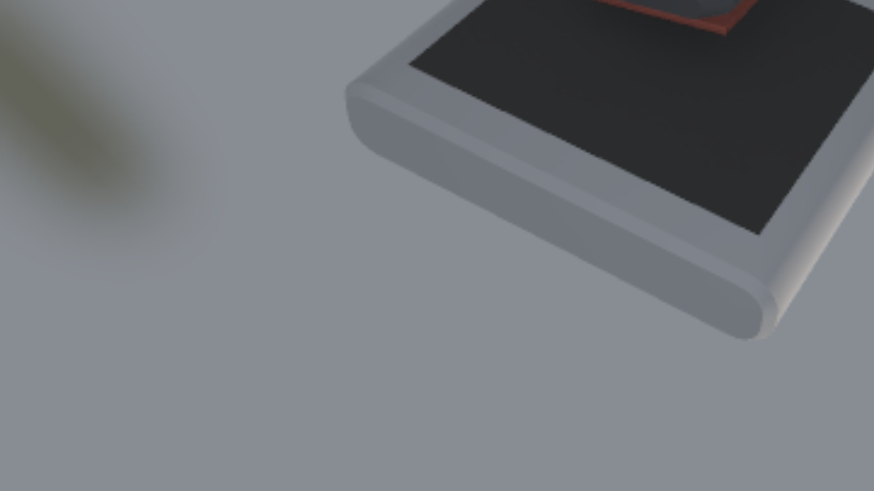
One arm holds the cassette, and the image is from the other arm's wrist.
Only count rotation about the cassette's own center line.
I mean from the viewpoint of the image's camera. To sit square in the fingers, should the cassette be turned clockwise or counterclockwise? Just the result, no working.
counterclockwise
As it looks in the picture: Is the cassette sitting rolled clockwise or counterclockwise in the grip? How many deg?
clockwise, 10°
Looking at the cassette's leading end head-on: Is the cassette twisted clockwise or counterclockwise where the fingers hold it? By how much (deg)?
clockwise, 10°
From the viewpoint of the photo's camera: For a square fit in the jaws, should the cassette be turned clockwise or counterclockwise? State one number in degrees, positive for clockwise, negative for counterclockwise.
-10
